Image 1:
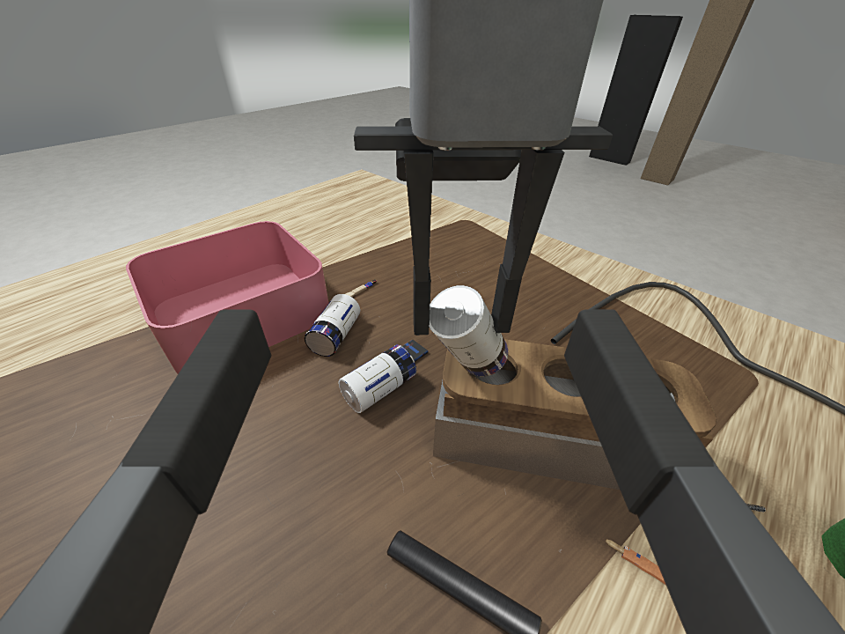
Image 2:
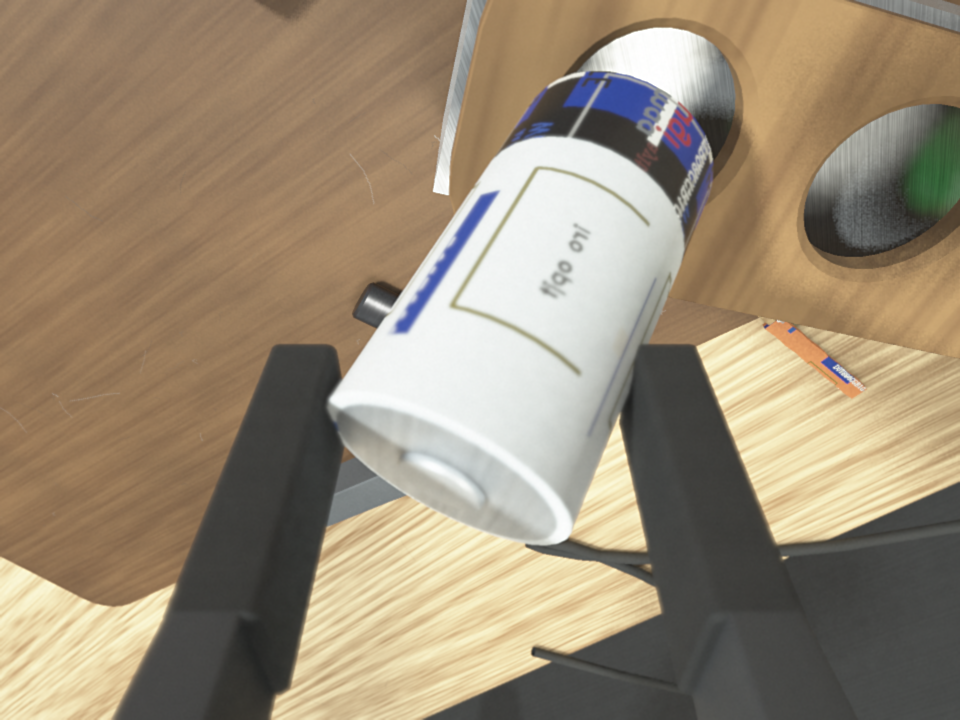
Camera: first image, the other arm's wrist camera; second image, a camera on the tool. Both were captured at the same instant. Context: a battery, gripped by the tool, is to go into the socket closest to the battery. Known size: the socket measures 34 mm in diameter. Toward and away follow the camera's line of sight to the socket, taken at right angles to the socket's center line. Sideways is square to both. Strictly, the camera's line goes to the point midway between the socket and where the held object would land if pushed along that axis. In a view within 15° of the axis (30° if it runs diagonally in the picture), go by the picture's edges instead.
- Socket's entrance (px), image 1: [493, 363]
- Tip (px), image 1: [483, 353]
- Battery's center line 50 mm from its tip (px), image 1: [460, 320]
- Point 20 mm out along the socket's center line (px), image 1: [497, 343]
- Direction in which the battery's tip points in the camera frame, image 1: [0.40, 0.46, 0.79]
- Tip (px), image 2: [612, 162]
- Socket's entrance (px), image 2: [649, 134]
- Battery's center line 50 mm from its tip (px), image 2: [482, 404]
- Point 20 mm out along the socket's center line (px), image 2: [674, 182]
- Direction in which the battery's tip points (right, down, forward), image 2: [0.43, -0.77, 0.47]
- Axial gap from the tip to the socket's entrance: 11.1 mm
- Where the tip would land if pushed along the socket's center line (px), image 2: [602, 137]
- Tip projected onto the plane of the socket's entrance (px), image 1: [481, 364]
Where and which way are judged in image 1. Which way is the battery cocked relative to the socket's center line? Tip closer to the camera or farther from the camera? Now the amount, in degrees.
Farther, 26 deg
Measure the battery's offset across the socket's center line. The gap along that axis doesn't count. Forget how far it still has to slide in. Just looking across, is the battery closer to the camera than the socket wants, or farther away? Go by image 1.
closer
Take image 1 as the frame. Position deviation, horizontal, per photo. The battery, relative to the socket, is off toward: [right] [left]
Left
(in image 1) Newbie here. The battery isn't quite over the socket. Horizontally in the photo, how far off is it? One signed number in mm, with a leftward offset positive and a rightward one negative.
+7.6 mm
